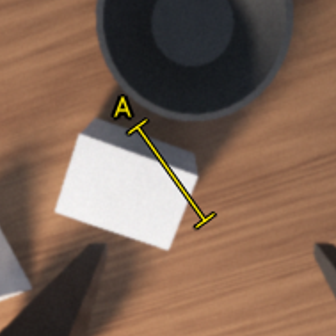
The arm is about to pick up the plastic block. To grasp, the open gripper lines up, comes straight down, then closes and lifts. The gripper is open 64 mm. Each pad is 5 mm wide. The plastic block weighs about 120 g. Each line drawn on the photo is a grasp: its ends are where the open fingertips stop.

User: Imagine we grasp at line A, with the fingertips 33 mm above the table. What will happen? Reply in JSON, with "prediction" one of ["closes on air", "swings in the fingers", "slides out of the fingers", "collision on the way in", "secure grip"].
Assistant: {"prediction": "slides out of the fingers"}
